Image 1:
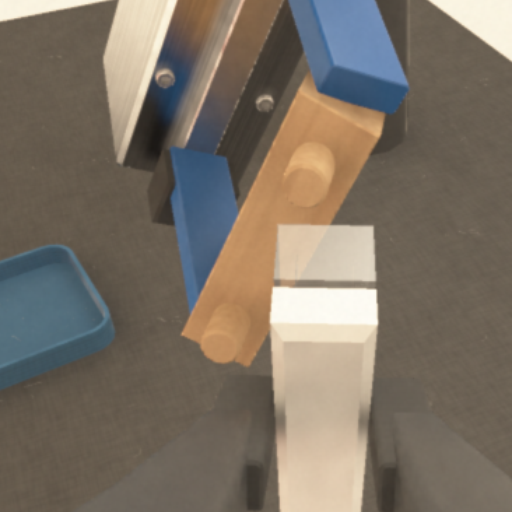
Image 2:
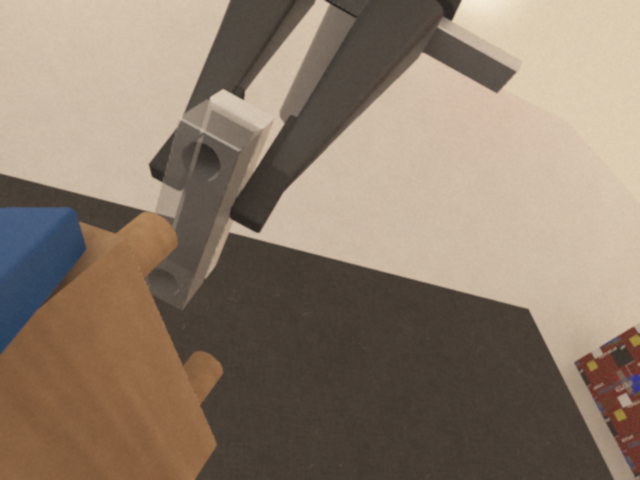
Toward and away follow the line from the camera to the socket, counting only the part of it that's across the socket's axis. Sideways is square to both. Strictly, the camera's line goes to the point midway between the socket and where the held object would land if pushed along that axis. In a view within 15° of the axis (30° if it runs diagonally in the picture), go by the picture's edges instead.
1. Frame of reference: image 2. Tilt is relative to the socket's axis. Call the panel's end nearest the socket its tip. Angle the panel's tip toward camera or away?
away
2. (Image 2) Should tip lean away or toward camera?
away
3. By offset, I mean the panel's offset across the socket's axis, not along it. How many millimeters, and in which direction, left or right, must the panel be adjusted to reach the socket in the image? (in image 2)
12.6 mm, left
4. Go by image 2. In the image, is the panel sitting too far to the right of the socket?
Yes
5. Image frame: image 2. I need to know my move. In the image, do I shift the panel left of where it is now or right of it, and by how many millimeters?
Left of it, 12.6 mm
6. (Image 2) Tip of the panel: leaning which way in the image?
Right
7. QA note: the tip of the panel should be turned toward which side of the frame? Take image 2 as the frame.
Left
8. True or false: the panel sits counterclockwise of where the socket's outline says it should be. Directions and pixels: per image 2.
True.
